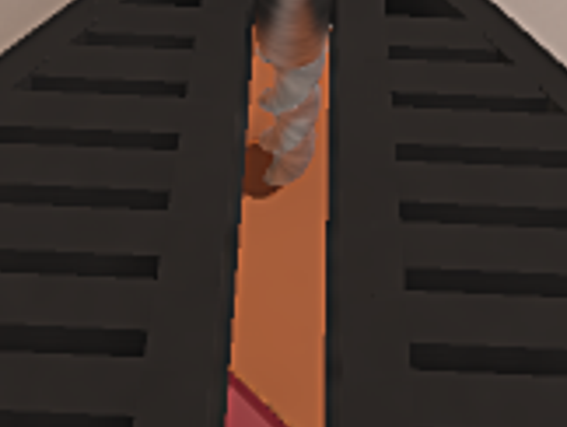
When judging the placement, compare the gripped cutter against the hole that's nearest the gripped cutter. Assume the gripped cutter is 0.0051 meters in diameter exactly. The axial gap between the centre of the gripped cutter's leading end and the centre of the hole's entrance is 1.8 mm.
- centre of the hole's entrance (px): (258, 168)

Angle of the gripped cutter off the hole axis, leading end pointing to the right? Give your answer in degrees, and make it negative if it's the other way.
1.9

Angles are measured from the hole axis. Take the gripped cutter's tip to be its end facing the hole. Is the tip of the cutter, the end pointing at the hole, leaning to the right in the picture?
Yes
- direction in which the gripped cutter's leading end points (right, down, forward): [-0.02, 0.41, 0.91]
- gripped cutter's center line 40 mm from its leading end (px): (292, 30)
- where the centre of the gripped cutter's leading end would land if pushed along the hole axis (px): (285, 168)
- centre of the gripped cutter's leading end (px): (286, 165)

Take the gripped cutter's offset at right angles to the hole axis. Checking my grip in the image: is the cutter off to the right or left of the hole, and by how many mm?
Right, 2.6 mm
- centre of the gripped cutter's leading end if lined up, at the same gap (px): (259, 166)

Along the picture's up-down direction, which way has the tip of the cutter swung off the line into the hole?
Downward

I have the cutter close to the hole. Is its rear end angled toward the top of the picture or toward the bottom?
Top
